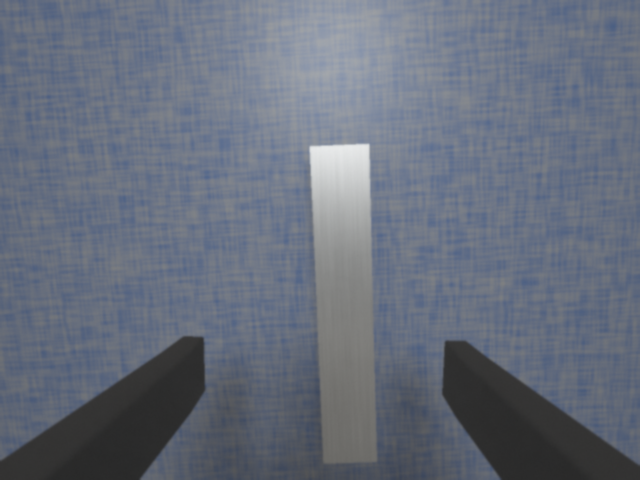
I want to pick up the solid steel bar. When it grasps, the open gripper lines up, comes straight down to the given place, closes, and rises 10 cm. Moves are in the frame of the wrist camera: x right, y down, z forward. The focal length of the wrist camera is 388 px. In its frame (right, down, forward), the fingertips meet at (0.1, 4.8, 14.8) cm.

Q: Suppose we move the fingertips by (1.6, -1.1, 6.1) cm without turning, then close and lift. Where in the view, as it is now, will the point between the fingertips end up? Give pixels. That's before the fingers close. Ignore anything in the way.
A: (352, 310)

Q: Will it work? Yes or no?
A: No

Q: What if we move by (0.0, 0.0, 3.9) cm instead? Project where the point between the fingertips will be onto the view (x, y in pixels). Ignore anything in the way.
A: (322, 340)

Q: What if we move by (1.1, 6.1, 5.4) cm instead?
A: (343, 448)

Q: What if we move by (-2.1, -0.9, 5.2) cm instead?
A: (282, 315)

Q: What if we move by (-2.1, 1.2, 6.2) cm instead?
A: (284, 350)

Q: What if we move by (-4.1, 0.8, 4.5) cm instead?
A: (239, 353)

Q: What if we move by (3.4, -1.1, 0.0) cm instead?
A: (411, 337)

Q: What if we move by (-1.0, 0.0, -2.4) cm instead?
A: (292, 391)

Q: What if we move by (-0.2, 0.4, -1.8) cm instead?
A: (317, 396)
